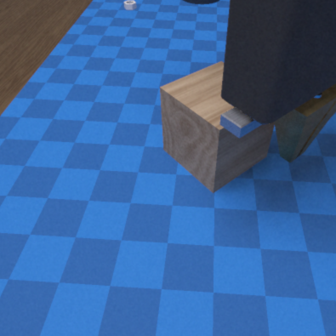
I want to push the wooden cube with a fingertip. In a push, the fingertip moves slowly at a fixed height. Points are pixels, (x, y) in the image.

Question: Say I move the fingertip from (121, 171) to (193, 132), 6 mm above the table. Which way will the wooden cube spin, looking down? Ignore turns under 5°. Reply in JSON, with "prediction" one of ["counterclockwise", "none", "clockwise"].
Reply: {"prediction": "clockwise"}
